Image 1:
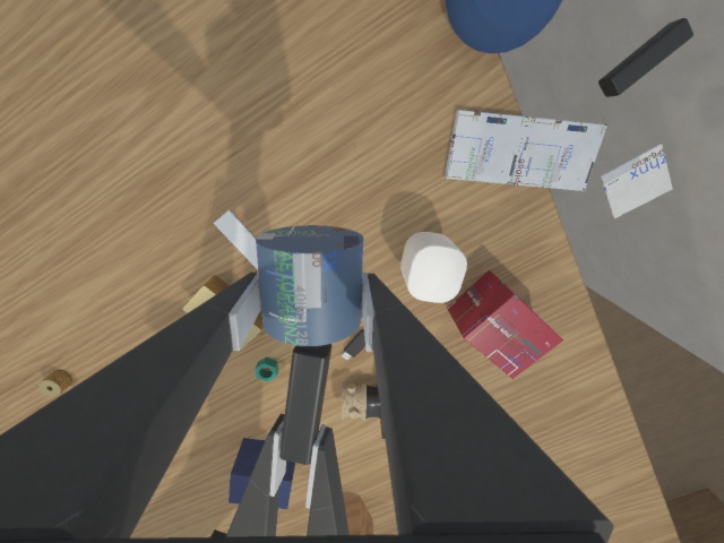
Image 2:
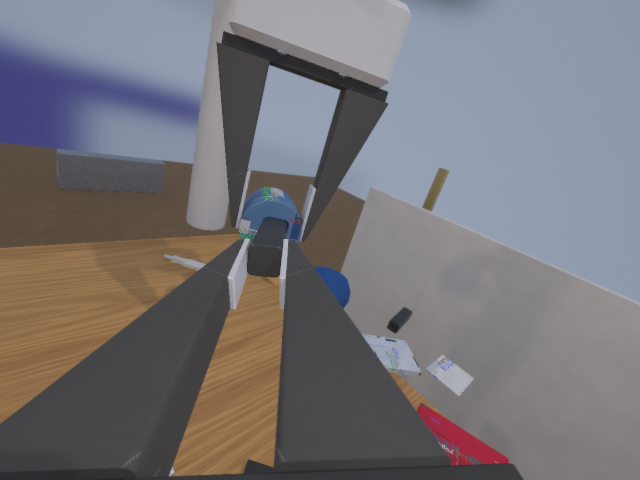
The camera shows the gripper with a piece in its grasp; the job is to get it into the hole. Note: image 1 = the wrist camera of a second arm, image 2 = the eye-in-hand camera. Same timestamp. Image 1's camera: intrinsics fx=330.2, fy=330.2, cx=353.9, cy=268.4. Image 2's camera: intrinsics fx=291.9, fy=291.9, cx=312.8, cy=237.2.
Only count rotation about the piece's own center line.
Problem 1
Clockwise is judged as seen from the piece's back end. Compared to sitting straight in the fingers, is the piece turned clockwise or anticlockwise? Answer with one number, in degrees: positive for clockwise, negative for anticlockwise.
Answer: 6.3
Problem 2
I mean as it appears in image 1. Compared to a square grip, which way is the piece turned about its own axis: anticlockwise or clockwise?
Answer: anticlockwise
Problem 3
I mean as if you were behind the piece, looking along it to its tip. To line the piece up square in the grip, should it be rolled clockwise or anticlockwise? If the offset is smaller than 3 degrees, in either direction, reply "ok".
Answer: anticlockwise
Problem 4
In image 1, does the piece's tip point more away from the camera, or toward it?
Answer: toward
